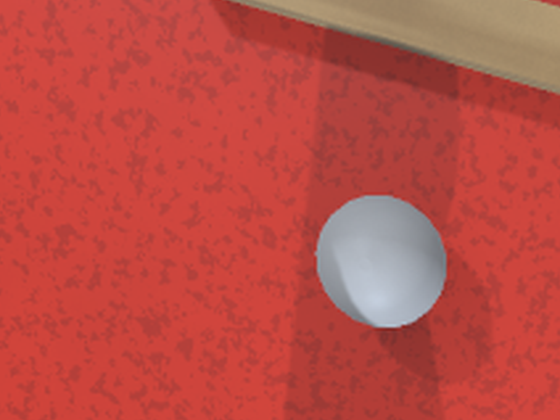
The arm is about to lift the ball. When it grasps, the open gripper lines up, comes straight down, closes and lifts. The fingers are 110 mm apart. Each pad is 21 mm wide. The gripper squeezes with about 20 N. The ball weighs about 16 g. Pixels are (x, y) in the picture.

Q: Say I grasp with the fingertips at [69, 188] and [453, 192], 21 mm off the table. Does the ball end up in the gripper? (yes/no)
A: no
